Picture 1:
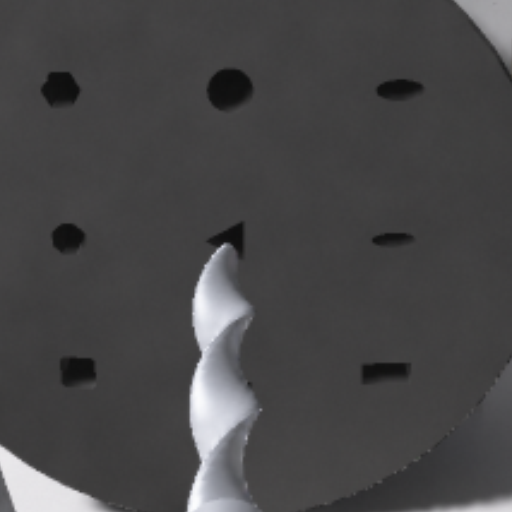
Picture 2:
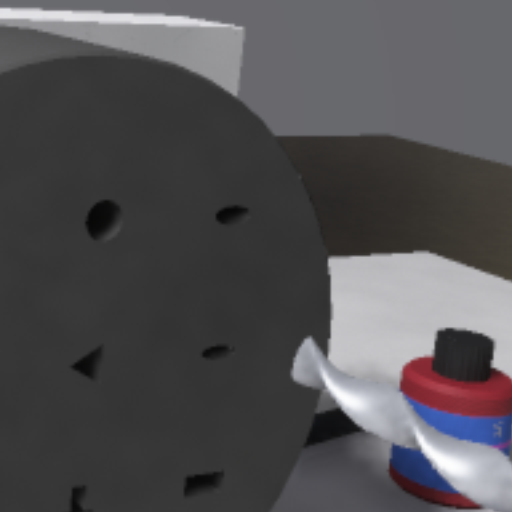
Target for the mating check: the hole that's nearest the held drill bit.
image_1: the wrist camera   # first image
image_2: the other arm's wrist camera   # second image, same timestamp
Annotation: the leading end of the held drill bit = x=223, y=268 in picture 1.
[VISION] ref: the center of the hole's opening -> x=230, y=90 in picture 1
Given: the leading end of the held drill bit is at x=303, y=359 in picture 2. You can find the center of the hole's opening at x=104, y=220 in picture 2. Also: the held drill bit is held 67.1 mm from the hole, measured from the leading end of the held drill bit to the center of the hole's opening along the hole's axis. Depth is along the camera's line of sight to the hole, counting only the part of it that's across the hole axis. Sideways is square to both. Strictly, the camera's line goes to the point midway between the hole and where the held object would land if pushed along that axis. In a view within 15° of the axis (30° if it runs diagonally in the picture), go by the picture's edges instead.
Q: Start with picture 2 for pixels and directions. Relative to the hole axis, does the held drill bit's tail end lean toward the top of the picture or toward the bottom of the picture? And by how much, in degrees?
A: 3.8° down
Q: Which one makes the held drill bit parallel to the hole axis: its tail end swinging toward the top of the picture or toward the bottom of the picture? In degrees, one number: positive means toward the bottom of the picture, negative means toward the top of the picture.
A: -3.8
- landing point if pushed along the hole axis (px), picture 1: x=230, y=126
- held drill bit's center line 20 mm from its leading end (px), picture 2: x=387, y=413
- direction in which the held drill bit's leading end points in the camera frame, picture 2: [-0.45, -0.26, 0.86]
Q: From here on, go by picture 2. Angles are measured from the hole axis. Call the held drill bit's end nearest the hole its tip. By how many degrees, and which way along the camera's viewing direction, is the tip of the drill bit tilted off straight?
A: 3.4° toward the camera
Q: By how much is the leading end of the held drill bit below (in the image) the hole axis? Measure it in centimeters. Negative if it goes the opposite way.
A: 0.7
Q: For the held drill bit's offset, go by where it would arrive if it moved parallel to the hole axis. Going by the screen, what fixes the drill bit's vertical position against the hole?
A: Bring it higher
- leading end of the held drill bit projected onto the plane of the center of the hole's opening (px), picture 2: x=101, y=254
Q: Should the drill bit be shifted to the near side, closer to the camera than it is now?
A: Yes
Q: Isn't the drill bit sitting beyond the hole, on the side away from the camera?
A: Yes
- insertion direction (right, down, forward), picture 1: [0.00, -0.24, 0.97]
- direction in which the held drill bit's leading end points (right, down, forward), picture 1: [-0.03, -0.32, 0.95]
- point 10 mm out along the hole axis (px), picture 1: x=229, y=104
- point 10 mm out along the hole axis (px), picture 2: x=128, y=232
